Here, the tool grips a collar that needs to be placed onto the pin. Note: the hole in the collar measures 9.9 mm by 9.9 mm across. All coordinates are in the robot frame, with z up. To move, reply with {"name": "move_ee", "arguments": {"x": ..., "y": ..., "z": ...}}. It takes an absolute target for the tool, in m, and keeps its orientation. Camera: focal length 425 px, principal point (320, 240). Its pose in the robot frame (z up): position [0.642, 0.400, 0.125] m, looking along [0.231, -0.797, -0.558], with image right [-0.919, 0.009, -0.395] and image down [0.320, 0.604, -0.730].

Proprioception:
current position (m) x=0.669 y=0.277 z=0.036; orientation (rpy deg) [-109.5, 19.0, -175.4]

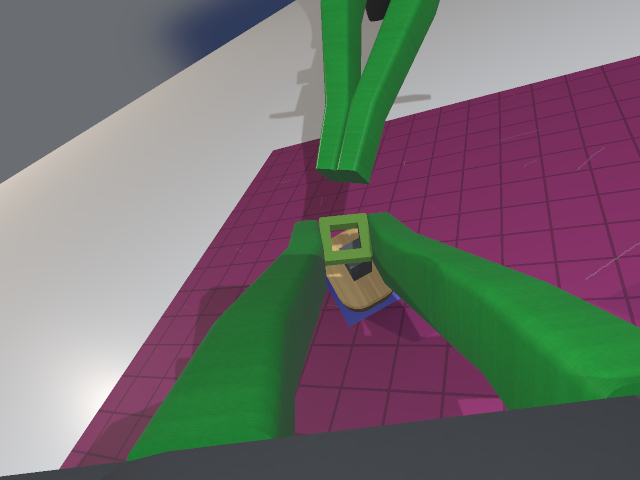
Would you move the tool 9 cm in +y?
{"name": "move_ee", "arguments": {"x": 0.669, "y": 0.367, "z": 0.036}}
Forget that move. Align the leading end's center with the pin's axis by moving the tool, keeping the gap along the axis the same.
{"name": "move_ee", "arguments": {"x": 0.667, "y": 0.278, "z": 0.035}}
